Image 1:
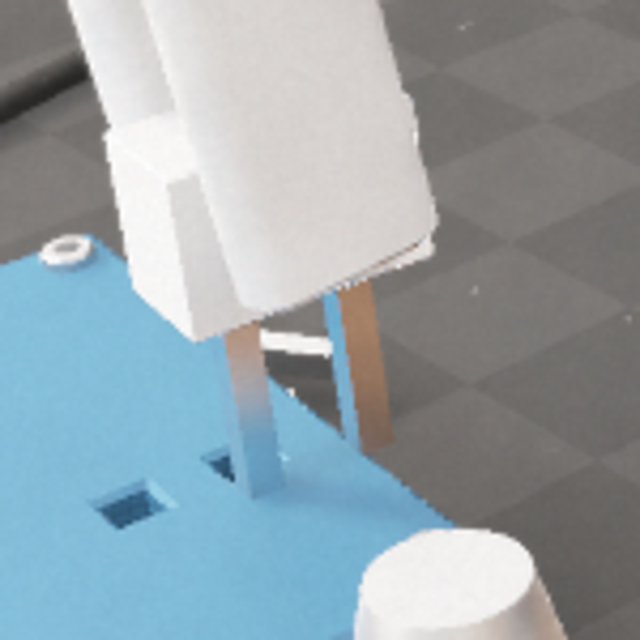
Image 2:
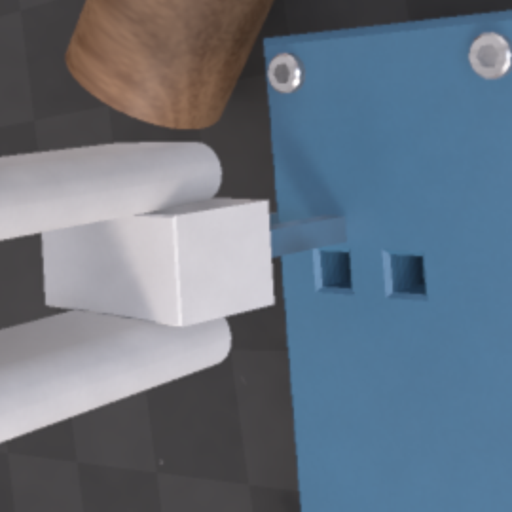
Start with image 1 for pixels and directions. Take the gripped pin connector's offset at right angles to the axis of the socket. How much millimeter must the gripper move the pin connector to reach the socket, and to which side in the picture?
12 mm to the left
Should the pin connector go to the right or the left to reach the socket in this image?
The left
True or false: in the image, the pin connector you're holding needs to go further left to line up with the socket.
True
